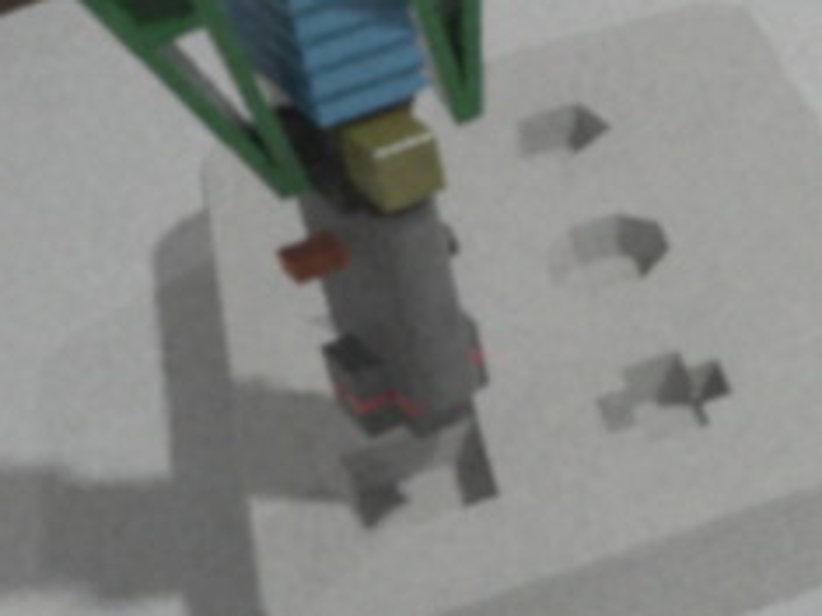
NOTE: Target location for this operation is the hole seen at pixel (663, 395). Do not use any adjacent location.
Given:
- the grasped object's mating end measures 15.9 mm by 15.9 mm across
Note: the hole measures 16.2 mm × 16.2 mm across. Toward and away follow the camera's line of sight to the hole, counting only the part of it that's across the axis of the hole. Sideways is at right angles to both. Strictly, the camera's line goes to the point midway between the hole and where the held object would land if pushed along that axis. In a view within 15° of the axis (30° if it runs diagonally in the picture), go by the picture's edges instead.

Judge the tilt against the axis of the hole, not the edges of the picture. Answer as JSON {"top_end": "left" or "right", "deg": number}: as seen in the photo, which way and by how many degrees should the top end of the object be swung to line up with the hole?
{"top_end": "left", "deg": 7}

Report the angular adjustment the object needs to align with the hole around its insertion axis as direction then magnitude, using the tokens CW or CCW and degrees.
CW 20

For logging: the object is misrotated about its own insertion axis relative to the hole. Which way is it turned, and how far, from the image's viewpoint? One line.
counterclockwise 20 degrees

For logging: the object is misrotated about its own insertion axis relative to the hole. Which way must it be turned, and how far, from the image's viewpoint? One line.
clockwise 20 degrees

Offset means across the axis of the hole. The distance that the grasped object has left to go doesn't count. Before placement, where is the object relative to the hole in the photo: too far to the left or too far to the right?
It's too far to the left.

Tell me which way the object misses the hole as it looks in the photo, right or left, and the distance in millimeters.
Left, 27.9 millimeters

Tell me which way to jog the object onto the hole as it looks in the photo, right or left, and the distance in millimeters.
Right, 27.9 millimeters

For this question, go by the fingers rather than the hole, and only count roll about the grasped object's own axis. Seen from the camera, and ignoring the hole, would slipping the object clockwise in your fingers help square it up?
Yes

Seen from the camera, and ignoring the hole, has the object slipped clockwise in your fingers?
No
